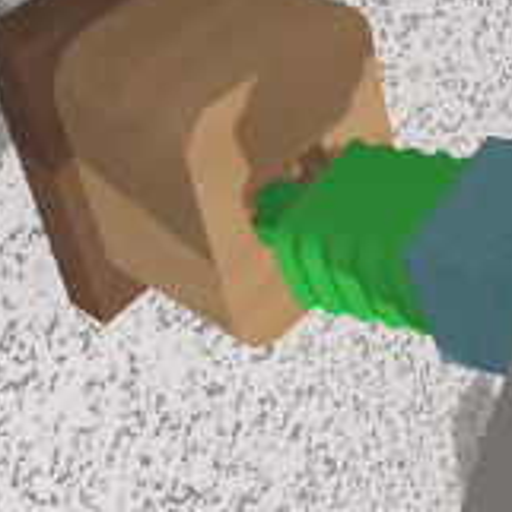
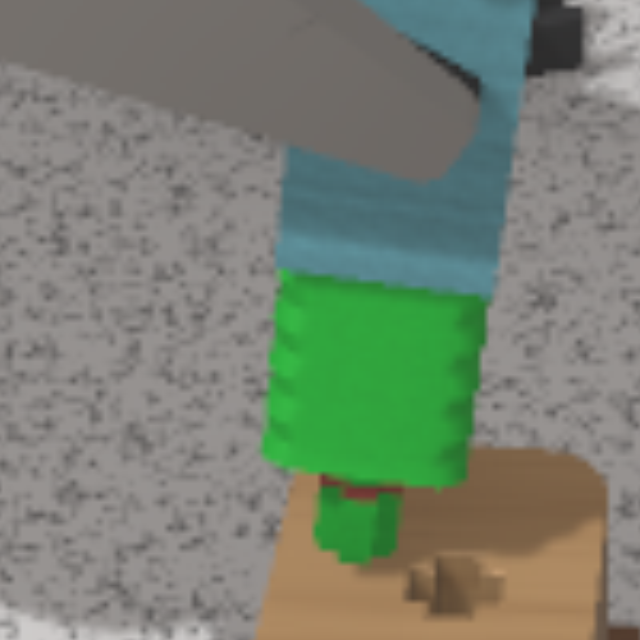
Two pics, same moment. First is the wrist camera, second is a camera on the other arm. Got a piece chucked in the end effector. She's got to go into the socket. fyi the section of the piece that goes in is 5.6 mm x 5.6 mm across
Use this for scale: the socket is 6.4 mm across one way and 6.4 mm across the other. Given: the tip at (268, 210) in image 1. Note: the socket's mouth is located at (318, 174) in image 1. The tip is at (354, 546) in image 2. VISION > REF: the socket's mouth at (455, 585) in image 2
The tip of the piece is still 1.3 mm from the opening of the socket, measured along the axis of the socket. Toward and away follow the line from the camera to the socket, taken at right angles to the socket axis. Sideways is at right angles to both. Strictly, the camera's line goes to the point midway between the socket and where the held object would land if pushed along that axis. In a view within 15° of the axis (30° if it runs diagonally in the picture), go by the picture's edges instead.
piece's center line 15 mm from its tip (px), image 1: (399, 234)
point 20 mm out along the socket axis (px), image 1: (483, 255)
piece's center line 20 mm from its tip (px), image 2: (386, 275)
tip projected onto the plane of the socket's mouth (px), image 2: (355, 561)
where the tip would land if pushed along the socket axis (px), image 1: (258, 205)

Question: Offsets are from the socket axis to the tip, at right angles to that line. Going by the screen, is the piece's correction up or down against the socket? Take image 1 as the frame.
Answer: The correction is up on the screen.

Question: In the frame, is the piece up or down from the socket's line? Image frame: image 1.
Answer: It's down from the line in the frame.

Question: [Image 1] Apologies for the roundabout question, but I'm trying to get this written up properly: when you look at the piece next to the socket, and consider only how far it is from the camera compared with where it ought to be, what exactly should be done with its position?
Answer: Move it farther from the camera

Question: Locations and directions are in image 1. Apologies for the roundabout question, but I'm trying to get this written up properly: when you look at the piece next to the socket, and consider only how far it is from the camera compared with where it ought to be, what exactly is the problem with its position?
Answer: It's too close to the camera

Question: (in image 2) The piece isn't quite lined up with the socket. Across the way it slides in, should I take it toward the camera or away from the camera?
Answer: toward

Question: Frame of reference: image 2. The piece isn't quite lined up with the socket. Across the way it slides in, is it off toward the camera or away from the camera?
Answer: away
